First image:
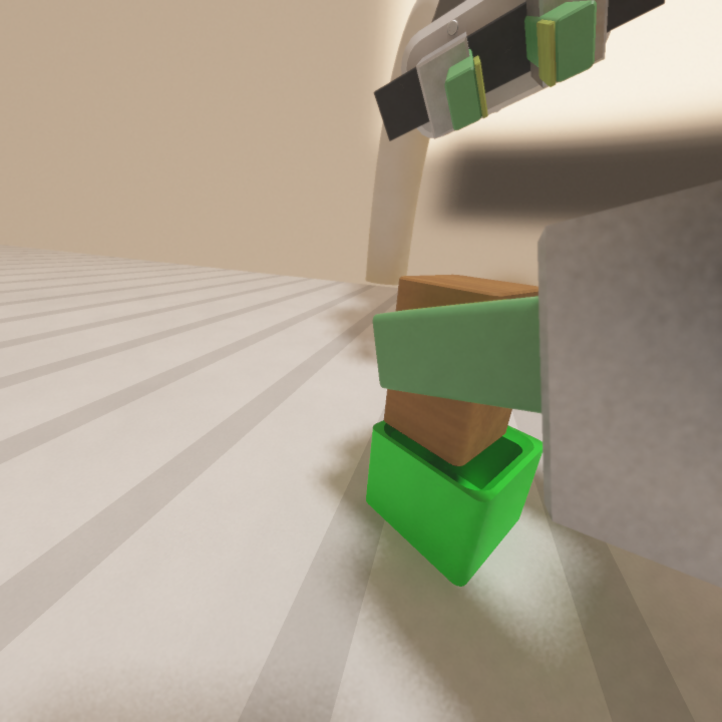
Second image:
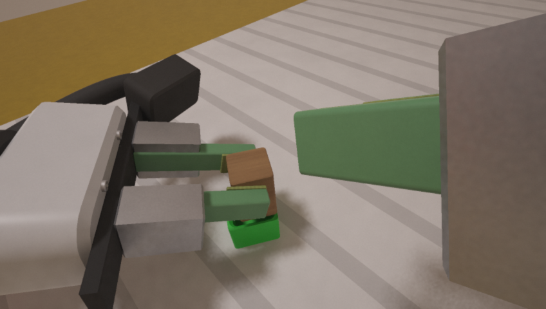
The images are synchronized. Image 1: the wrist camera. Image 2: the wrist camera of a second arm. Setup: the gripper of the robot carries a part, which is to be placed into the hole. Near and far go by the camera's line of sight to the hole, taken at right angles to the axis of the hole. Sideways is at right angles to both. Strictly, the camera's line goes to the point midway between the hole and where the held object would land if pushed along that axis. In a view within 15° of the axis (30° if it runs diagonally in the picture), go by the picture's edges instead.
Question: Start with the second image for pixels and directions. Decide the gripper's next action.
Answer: Shift the part 4 mm to the left. Then slide it straight in.
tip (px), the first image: (443, 426)
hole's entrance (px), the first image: (457, 435)
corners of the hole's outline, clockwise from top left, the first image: (386, 428), (444, 400), (528, 441), (477, 487)
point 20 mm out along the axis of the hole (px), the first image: (473, 361)
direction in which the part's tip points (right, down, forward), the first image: [-0.07, 0.93, 0.37]
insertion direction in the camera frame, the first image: [-0.07, 0.93, 0.37]
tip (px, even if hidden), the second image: (256, 203)
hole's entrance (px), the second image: (249, 204)
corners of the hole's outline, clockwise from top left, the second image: (228, 193), (264, 185), (272, 216), (232, 225)
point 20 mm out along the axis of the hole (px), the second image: (245, 185)
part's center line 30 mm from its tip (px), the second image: (250, 172)
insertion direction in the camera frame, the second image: [0.06, 0.71, 0.70]
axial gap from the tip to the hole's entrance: 0 mm
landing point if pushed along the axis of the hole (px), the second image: (256, 203)
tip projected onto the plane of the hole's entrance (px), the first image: (443, 426)

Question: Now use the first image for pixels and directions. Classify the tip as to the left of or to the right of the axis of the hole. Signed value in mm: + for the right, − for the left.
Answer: -4
